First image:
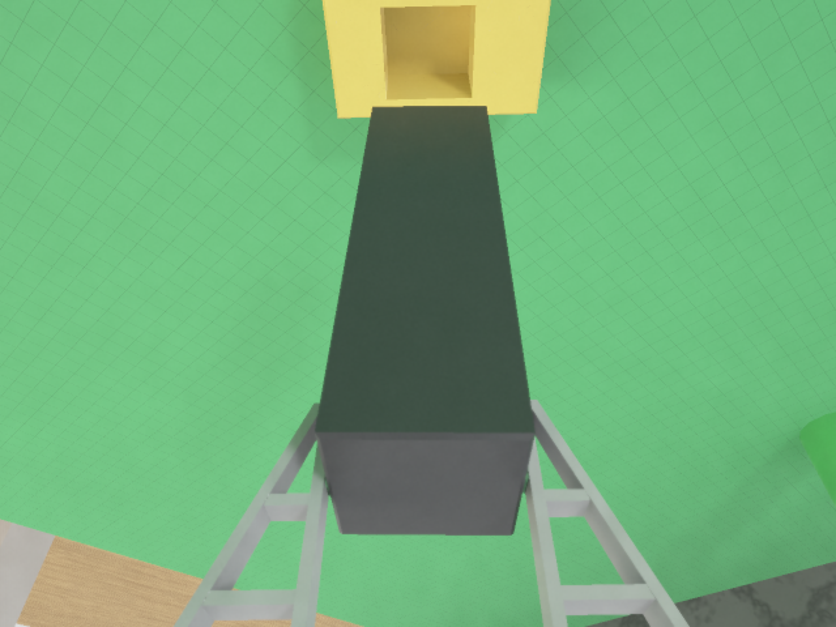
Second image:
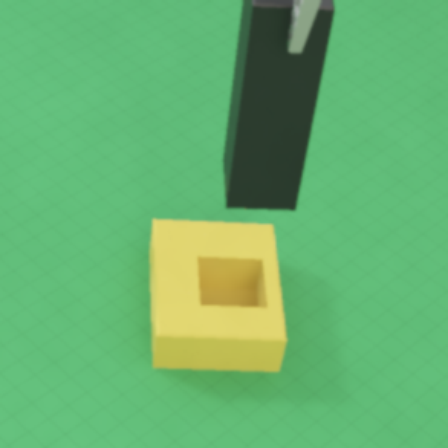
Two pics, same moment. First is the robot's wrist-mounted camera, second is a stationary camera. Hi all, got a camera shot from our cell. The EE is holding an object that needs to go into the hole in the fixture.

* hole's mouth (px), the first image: (428, 55)
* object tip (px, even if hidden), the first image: (429, 156)
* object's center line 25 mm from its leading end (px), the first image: (429, 204)
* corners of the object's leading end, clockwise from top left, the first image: (375, 107), (483, 107), (477, 199), (382, 199)
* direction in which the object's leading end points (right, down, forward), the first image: [0.01, -0.69, 0.72]
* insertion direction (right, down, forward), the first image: [-0.01, -0.71, 0.70]
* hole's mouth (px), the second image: (232, 281)
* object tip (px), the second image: (258, 186)
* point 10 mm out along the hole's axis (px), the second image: (234, 267)
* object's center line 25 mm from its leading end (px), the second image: (265, 144)
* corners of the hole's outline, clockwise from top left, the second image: (197, 256), (262, 259), (267, 307), (200, 305)
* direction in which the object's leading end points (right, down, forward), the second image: [-0.08, 0.62, 0.78]
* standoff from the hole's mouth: 64 mm
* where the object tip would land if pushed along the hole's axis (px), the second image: (240, 283)
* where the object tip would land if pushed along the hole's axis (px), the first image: (426, 66)
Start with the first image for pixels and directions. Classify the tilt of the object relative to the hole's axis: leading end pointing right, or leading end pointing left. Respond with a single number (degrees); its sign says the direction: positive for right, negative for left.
1
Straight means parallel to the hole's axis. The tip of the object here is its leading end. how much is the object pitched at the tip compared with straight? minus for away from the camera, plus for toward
-2°
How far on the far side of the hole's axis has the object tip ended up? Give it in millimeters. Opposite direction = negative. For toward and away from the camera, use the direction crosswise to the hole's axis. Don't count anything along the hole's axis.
4
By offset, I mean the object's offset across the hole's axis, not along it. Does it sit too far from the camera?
Yes.
